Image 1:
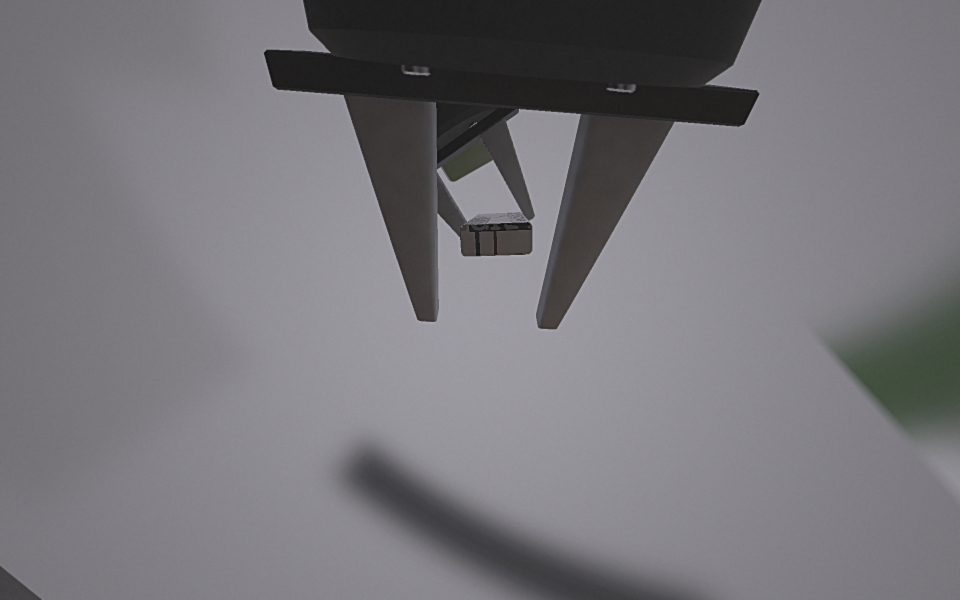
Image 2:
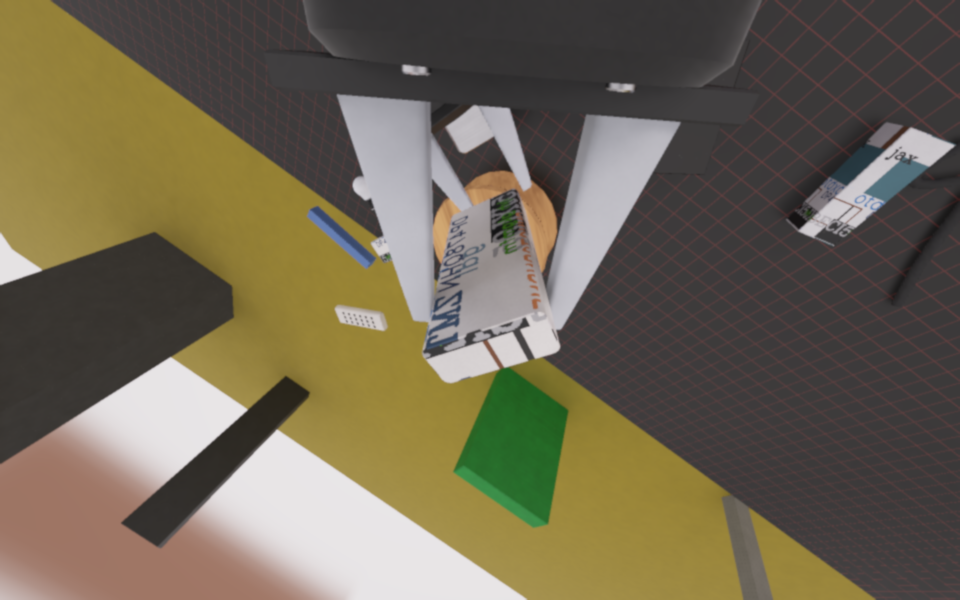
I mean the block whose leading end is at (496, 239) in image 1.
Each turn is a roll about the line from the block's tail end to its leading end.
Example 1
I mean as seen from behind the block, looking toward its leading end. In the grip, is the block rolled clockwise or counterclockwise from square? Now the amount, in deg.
29° counterclockwise
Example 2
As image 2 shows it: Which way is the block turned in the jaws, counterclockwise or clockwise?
counterclockwise
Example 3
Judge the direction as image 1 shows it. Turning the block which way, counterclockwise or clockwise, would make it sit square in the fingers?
counterclockwise
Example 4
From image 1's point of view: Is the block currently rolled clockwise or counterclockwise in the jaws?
clockwise
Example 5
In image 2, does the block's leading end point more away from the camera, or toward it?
away
